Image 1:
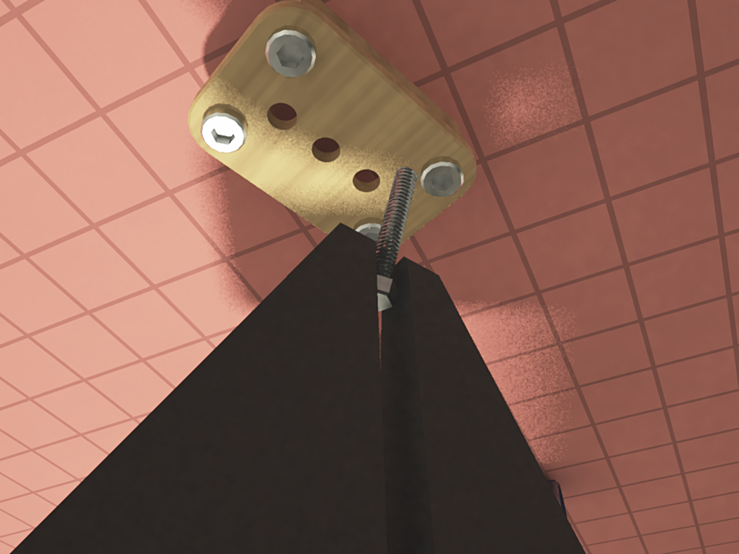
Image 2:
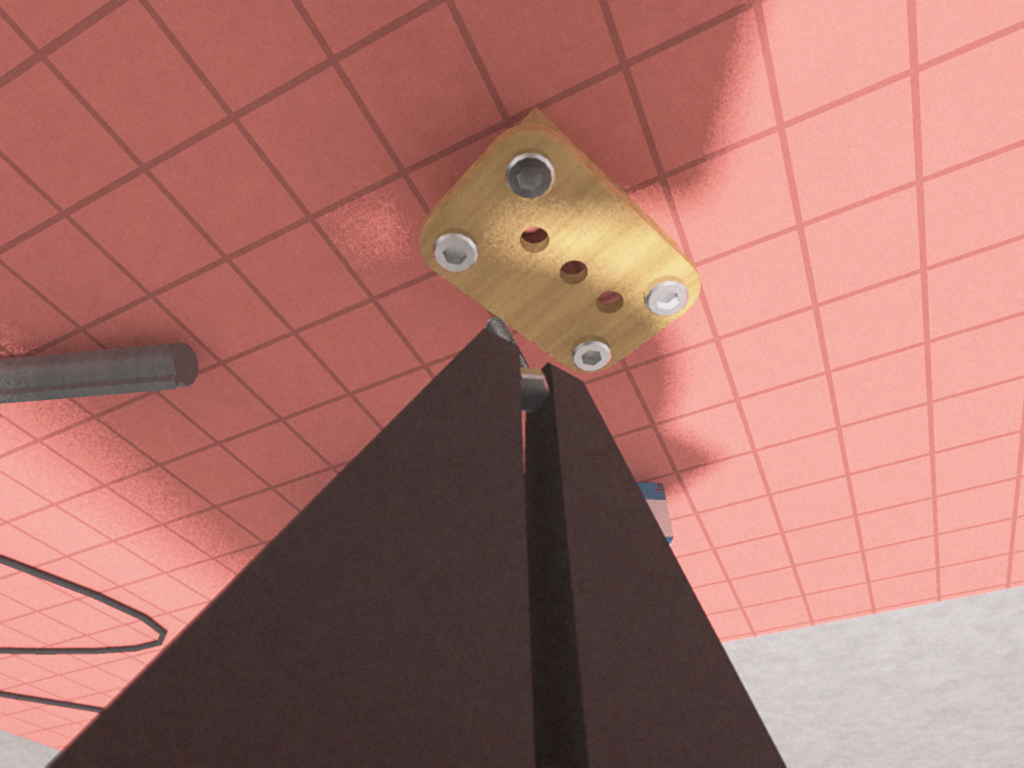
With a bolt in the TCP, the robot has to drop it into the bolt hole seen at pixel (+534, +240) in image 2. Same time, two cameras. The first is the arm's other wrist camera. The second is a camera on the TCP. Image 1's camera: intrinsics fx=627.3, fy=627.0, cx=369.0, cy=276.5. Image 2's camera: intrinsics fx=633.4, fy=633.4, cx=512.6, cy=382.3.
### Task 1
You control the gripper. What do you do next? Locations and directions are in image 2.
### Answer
Tilt the bolt's rear end 13° left and 15° away from the camera, pivoting on its leading end. Shift the bolt 0.5 cm right and 0.8 cm toward the camera. Then guide it straight in.
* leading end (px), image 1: (406, 173)
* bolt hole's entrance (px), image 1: (366, 180)
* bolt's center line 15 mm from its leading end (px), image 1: (382, 266)
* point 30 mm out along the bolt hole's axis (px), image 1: (363, 327)
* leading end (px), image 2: (495, 326)
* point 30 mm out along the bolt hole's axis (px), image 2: (539, 385)
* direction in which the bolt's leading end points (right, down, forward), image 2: [-0.22, -0.46, 0.86]
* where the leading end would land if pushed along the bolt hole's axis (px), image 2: (497, 286)
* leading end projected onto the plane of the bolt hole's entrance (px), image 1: (404, 135)
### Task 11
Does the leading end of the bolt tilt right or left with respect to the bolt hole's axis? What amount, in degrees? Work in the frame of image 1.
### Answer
right, 13°
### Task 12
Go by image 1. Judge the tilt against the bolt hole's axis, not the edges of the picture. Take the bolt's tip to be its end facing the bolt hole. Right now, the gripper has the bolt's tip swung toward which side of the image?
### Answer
Right
